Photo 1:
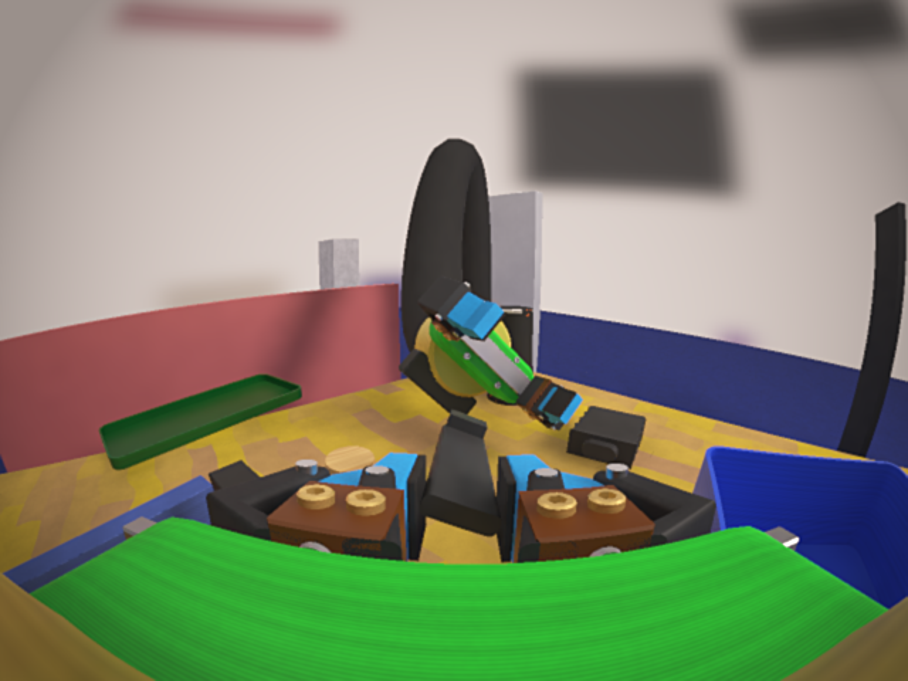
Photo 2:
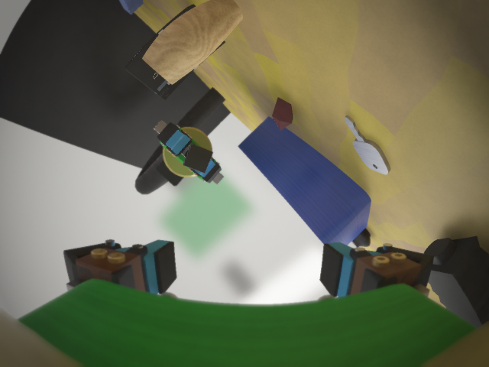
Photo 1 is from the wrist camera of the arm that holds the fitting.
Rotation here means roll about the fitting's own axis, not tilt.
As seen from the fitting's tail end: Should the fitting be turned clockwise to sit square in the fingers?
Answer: No
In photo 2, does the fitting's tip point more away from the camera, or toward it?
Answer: Toward
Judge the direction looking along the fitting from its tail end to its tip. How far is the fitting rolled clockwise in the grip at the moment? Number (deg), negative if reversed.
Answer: +20.1
